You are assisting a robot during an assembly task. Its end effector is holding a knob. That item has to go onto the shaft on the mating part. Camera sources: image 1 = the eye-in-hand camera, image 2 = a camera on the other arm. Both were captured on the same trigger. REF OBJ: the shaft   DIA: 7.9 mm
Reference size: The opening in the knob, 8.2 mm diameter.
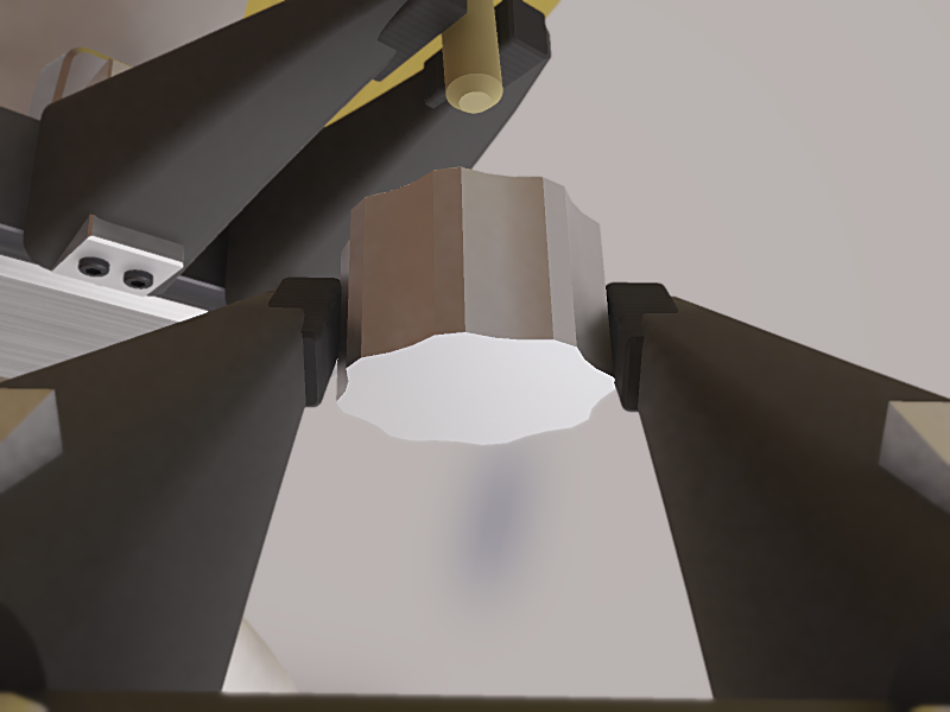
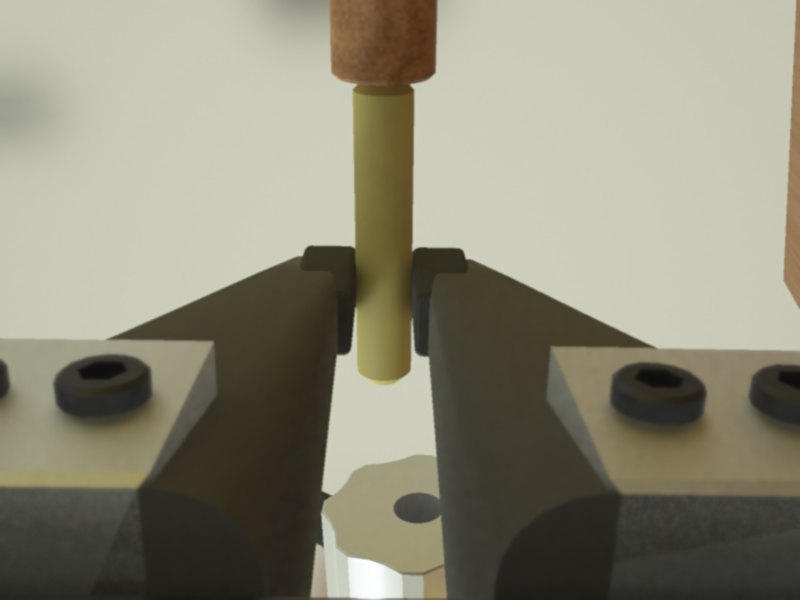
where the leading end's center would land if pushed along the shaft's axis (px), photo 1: x=456, y=76
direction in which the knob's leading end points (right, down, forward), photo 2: [-0.03, -0.92, -0.40]
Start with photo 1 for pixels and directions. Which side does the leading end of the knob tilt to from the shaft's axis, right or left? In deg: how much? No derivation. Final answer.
3 degrees right
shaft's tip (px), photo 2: x=384, y=377
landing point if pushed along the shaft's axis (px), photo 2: x=420, y=368
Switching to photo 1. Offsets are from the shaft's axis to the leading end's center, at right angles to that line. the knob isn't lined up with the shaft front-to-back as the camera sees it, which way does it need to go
back, away from the camera
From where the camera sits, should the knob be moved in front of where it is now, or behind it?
behind
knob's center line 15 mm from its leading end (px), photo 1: x=473, y=353
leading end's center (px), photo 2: x=418, y=507
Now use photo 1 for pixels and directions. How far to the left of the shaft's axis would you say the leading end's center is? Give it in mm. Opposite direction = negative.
+2.2
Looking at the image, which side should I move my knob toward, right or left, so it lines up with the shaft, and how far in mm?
Right, 2.2 mm
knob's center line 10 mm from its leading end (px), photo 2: x=419, y=556
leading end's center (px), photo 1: x=470, y=242
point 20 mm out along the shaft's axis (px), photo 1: x=486, y=224
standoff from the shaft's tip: 26.0 mm
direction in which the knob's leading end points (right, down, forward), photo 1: [-0.03, -0.90, 0.43]
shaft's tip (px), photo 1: x=475, y=102
